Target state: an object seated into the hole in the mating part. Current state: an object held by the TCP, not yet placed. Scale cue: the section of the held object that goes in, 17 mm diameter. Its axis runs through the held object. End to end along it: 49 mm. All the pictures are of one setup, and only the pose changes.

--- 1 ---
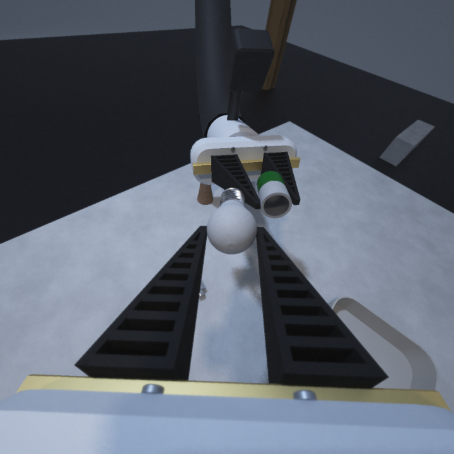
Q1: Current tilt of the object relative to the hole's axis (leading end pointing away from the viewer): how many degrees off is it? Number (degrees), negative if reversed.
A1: 0

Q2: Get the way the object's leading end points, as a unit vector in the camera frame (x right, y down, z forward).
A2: [0.03, -0.62, 0.78]

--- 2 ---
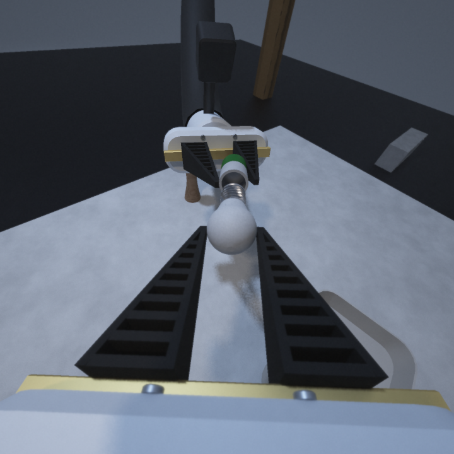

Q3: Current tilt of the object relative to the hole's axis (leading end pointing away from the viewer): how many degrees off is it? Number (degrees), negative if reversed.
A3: -9

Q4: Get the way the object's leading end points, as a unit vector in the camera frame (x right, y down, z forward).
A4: [0.05, -0.71, 0.70]

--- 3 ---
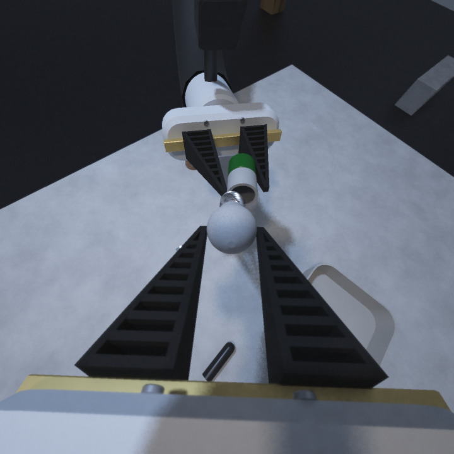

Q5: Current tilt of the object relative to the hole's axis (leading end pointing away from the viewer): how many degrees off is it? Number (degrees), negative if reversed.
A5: 18

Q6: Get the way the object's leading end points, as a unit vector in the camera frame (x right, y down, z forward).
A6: [0.02, -0.56, 0.83]

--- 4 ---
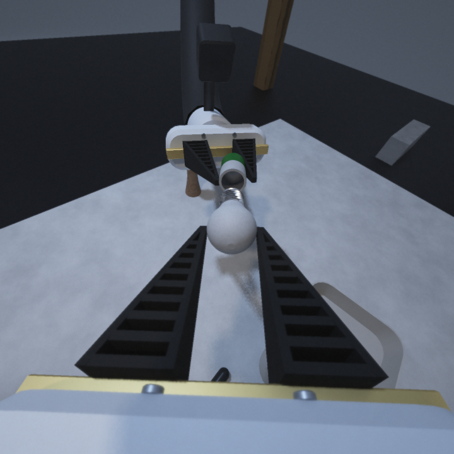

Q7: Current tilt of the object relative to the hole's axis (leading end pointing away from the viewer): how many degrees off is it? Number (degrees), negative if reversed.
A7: 0

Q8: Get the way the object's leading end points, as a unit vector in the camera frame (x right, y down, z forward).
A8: [0.03, -0.62, 0.78]

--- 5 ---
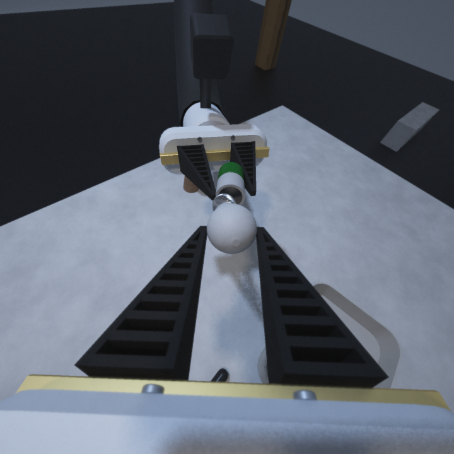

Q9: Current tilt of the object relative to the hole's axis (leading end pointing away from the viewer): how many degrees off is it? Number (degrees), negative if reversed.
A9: 13

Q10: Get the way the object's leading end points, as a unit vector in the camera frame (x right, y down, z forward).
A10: [-0.14, -0.50, 0.85]

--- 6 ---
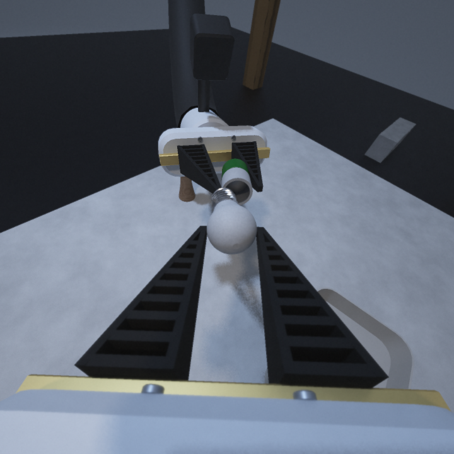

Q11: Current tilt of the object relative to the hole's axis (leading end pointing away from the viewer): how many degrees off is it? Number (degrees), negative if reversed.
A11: -1

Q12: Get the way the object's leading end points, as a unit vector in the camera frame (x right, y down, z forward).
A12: [-0.15, -0.62, 0.77]

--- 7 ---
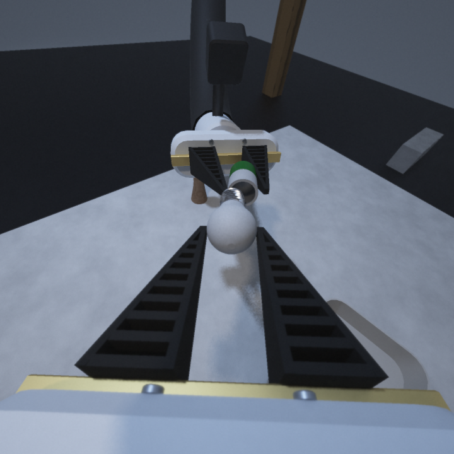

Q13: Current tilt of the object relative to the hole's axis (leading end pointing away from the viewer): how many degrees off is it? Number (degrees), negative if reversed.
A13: -1

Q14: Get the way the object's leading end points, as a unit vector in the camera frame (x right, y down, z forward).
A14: [0.03, -0.62, 0.78]

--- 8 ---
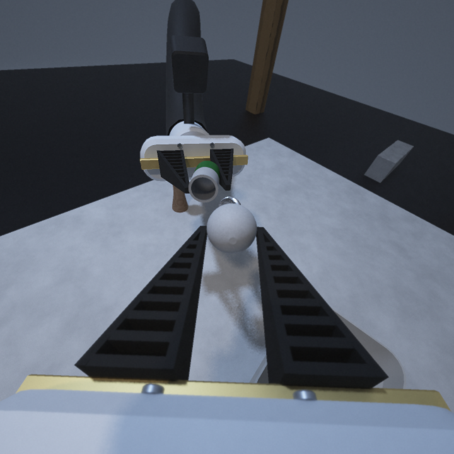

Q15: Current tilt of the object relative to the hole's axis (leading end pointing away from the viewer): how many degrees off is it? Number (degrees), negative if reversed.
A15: 8

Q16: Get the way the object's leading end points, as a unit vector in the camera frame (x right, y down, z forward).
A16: [-0.02, -0.43, 0.90]
